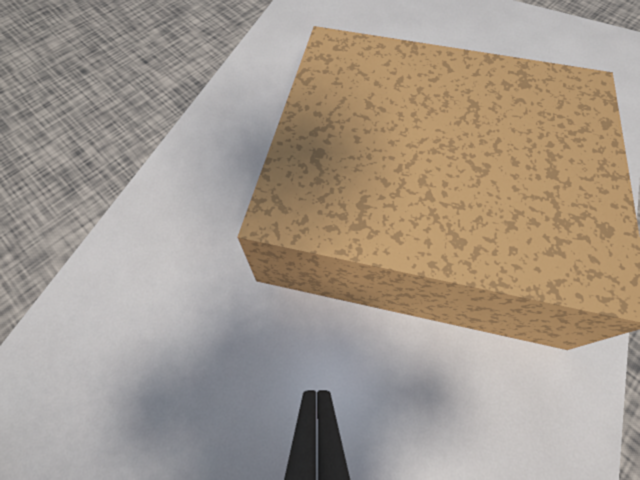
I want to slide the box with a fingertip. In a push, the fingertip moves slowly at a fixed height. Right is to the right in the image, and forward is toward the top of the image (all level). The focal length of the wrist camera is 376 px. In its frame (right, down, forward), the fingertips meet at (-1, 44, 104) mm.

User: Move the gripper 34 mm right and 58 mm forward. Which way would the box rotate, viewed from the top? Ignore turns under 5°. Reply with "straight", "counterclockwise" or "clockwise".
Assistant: straight
